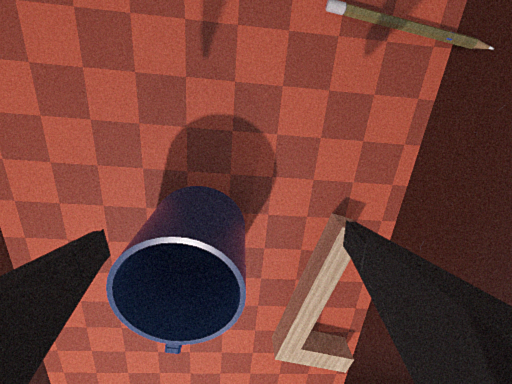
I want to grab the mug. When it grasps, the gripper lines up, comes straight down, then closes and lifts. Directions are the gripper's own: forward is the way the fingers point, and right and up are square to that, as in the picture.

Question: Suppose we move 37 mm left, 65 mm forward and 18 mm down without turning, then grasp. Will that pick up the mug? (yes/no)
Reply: no

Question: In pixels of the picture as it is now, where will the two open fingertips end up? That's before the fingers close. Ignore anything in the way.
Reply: [106, 214] and [252, 209]

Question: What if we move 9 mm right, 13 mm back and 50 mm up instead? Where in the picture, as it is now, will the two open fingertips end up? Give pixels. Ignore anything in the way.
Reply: [78, 117] and [408, 111]

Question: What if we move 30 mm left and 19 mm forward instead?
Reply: [64, 222] and [269, 215]

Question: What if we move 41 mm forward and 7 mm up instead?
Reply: [142, 190] and [318, 185]
